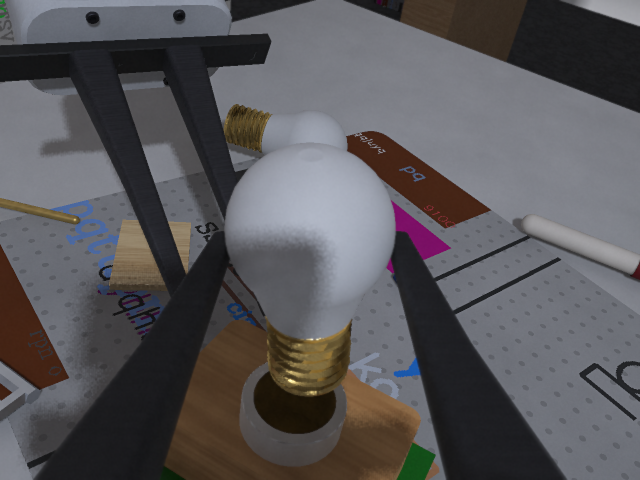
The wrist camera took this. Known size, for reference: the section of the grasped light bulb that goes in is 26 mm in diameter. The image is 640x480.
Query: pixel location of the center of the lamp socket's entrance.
[295, 397]
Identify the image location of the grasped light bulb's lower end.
[308, 365]
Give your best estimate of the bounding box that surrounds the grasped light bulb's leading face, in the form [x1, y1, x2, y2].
[271, 338, 345, 395]
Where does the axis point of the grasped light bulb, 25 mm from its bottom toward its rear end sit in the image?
[309, 308]
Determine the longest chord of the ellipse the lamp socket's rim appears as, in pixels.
83
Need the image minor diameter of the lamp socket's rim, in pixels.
68
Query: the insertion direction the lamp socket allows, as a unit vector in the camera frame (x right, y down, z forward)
[-0.14, 0.78, 0.61]
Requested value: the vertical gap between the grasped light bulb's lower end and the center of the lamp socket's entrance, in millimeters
13.1
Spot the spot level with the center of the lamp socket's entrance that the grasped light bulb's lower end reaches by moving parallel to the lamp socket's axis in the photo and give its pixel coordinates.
[303, 391]
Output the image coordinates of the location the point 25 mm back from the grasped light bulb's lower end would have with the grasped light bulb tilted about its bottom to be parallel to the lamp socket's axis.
[320, 309]
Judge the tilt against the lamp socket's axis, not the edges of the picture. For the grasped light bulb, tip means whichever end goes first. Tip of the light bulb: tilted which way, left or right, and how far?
7° to the right
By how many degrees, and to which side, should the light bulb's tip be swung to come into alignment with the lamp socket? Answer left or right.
7 degrees, left
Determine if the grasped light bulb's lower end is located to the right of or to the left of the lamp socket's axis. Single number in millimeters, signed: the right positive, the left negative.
2.3
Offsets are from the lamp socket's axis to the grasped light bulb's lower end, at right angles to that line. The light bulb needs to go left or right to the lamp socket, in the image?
Left
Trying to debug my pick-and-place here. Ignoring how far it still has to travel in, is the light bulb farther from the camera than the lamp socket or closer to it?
Farther
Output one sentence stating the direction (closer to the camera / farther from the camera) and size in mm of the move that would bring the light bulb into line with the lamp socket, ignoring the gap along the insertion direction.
Move it 3.1 mm closer to the camera.
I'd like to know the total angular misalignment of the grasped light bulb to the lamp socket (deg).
7
